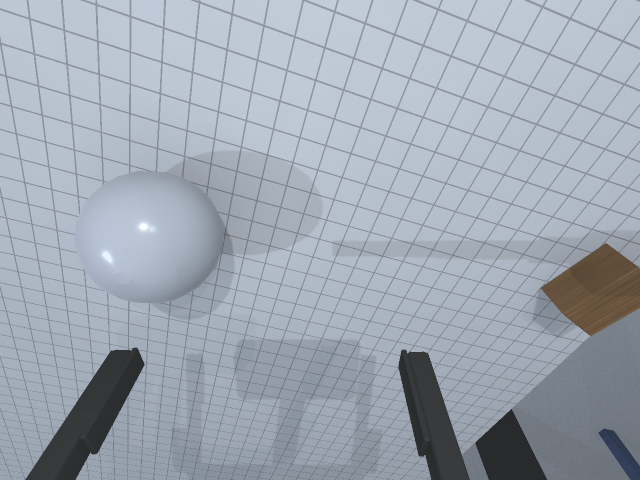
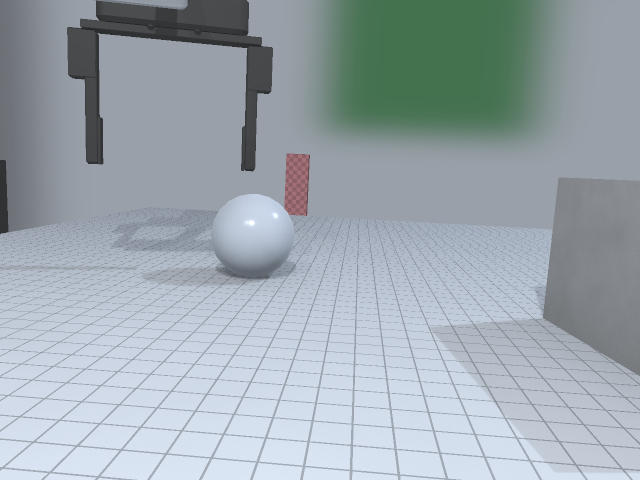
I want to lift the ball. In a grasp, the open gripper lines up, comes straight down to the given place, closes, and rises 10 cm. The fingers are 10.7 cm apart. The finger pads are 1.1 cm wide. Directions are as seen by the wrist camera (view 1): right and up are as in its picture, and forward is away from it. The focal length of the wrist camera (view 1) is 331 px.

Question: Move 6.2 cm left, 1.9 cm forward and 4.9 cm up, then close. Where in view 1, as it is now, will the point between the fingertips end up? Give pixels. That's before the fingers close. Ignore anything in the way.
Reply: (146, 238)

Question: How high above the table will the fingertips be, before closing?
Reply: 4.0 cm

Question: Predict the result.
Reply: It's held firmly, and lifts cleanly.
